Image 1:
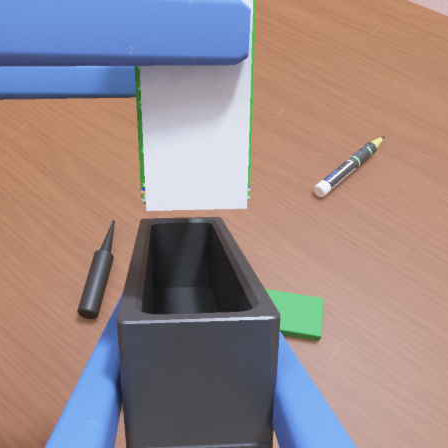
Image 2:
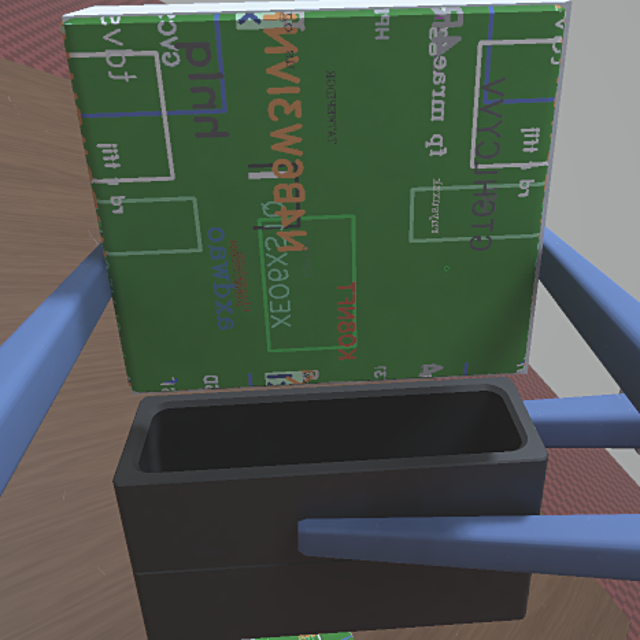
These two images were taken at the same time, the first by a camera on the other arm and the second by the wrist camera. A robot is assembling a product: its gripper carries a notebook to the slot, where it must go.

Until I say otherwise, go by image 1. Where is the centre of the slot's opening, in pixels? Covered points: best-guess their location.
(187, 250)

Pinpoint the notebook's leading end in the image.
(185, 180)

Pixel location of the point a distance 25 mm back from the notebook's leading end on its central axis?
(184, 79)

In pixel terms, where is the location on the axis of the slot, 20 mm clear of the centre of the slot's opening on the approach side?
(185, 179)

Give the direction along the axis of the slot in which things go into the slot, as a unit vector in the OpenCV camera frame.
[0.01, 0.94, 0.35]

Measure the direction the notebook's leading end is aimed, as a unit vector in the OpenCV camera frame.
[0.01, 0.93, 0.36]

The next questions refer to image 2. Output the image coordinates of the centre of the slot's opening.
(330, 424)

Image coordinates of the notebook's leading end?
(328, 359)

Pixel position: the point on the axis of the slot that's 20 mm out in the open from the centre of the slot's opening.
(328, 358)

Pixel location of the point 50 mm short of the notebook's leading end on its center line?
(321, 158)

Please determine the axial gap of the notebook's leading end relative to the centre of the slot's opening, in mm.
19.6 mm

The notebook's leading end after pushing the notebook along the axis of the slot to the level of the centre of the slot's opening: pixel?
(330, 424)

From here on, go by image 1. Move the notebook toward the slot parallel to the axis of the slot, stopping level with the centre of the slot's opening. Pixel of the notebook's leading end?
(187, 250)

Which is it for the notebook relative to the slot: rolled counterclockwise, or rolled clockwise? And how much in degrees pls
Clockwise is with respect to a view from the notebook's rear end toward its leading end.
0.0°

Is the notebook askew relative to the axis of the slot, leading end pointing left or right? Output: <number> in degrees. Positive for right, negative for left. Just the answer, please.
0.0

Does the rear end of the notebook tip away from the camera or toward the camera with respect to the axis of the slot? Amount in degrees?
Toward, 0.2°

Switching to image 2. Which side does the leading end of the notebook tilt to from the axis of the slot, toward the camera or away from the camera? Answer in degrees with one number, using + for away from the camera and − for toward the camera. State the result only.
0.0
